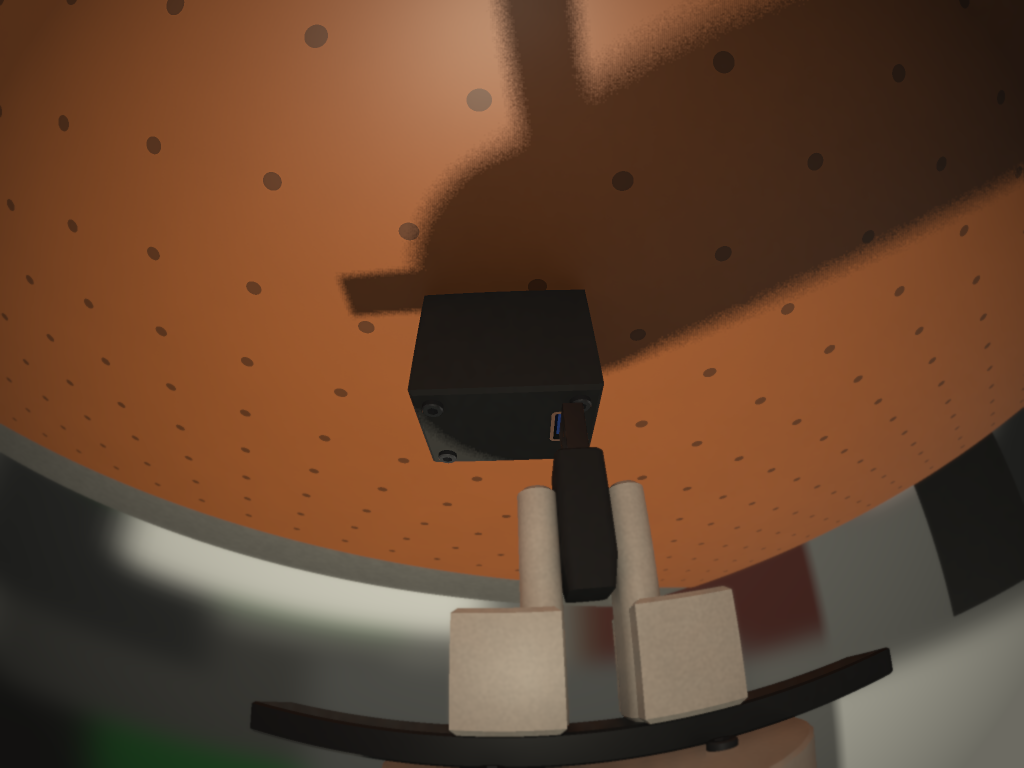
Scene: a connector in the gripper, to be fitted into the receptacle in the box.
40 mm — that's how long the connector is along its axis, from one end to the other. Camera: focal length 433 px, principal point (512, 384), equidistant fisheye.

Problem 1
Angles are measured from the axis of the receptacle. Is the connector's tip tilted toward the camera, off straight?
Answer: No.
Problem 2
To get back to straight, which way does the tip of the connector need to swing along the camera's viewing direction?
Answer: Toward the camera
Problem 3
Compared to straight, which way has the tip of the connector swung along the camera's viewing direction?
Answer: Away from the camera
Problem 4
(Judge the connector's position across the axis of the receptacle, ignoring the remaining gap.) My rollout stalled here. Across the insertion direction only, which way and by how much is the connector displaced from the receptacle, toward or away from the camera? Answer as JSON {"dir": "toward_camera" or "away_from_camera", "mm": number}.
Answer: {"dir": "toward_camera", "mm": 17}
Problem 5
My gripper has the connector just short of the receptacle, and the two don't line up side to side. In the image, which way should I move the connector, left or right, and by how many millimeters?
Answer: Left, 2 mm
